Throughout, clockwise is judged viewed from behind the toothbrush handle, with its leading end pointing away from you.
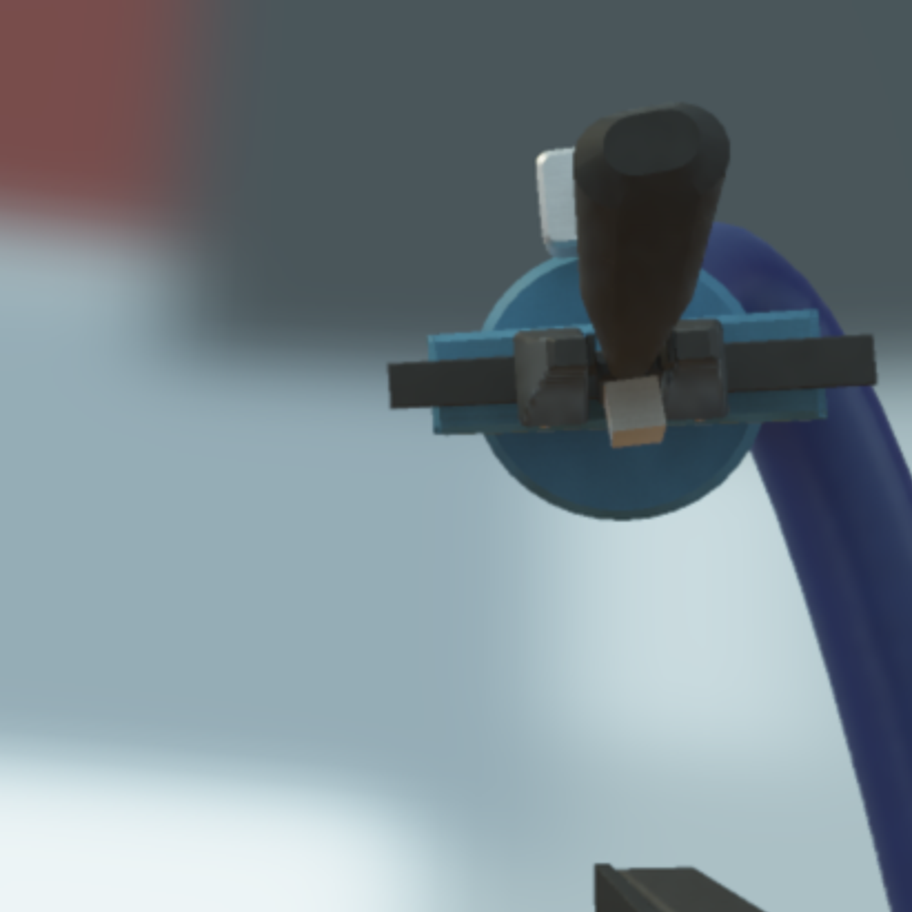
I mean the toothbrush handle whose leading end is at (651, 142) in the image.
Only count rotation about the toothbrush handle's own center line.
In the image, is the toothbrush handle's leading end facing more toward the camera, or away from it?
toward
